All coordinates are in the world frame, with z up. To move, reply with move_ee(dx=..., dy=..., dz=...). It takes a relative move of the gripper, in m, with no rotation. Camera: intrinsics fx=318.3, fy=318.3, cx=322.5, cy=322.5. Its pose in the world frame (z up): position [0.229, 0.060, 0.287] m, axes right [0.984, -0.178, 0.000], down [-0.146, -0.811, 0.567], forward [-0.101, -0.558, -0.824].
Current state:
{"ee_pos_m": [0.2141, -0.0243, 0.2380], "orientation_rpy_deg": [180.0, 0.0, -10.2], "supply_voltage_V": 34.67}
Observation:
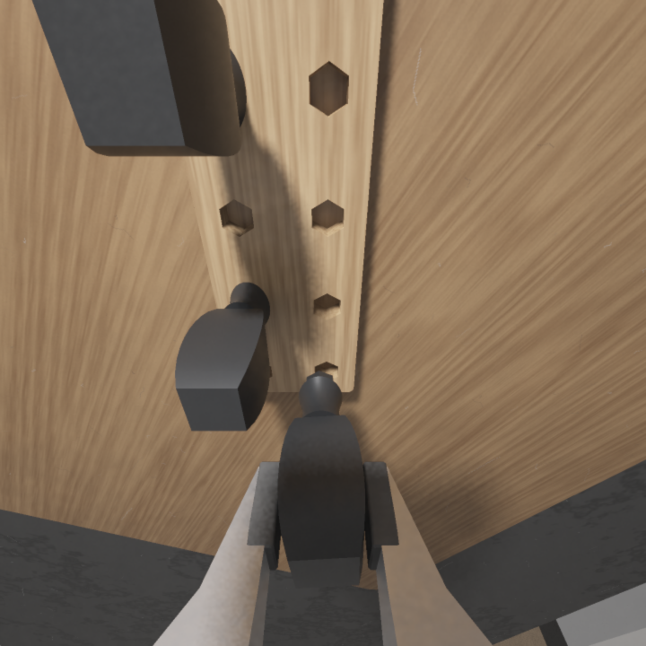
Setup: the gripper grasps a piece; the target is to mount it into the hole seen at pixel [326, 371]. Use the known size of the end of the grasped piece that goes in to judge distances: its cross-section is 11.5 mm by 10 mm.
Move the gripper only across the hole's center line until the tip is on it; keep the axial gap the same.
move_ee(dx=0.0002, dy=-0.0139, dz=0.0000)
